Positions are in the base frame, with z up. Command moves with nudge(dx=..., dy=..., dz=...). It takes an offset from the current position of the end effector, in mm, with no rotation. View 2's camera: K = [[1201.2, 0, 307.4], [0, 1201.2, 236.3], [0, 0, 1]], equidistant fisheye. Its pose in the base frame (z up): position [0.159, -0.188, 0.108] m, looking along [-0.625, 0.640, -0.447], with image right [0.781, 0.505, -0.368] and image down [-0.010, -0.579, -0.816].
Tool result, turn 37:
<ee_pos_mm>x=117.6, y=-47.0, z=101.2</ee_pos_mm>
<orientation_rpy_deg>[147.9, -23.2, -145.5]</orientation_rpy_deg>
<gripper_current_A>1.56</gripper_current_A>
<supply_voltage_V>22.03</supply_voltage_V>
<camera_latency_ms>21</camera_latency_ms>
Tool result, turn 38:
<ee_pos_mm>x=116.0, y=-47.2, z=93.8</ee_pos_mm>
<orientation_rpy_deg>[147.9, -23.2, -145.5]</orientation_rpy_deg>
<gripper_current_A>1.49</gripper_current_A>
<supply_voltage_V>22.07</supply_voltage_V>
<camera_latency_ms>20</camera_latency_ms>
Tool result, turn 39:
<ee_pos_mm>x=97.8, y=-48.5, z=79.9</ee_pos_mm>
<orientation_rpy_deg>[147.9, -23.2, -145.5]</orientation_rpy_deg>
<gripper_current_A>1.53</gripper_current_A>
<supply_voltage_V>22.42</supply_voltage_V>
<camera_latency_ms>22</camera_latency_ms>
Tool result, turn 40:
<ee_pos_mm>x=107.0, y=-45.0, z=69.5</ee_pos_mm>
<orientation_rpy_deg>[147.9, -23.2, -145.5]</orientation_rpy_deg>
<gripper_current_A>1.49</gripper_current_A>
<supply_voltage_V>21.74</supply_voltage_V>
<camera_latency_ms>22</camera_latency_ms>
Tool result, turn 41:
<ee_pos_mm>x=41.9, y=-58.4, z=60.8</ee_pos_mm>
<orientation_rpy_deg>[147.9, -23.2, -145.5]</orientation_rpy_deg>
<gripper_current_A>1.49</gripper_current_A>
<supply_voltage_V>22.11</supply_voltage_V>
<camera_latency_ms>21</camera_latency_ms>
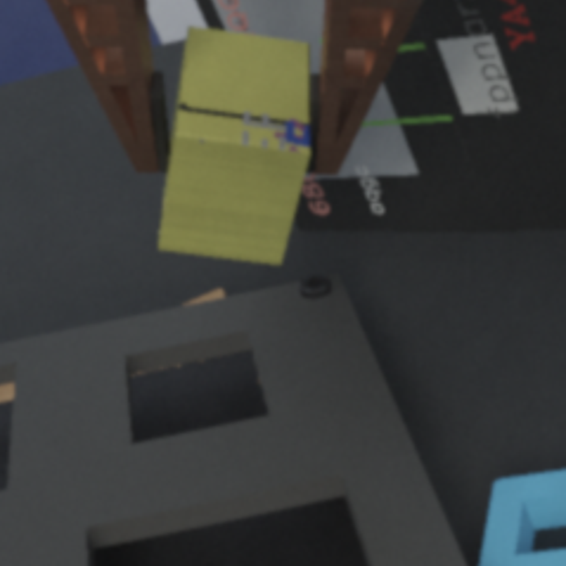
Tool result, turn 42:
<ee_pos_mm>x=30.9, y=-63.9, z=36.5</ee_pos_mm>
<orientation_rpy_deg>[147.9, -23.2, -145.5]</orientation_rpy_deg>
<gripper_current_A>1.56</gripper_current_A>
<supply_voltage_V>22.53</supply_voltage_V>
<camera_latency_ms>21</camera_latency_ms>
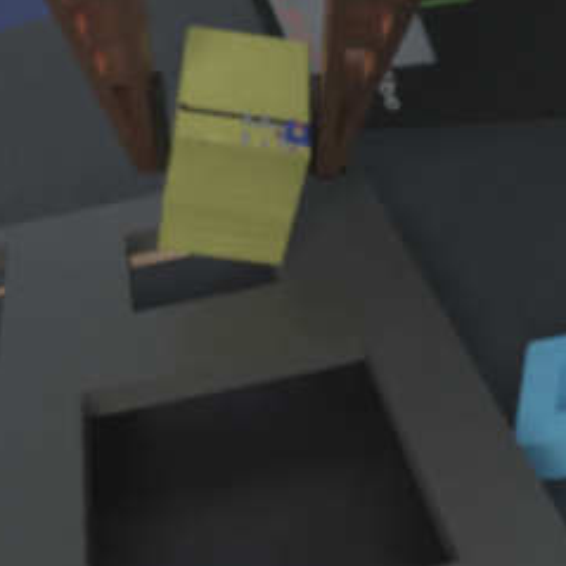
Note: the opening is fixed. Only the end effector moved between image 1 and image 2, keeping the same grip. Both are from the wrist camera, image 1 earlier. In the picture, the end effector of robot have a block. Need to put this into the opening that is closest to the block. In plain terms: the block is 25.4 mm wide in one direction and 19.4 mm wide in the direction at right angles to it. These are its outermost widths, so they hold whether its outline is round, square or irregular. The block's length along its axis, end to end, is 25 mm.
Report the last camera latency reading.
21 ms
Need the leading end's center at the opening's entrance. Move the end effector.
nudge(dx=-5.7, dy=-5.3, dz=-7.6)
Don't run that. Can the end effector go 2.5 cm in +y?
nudge(dx=0.0, dy=25.0, dz=0.0)
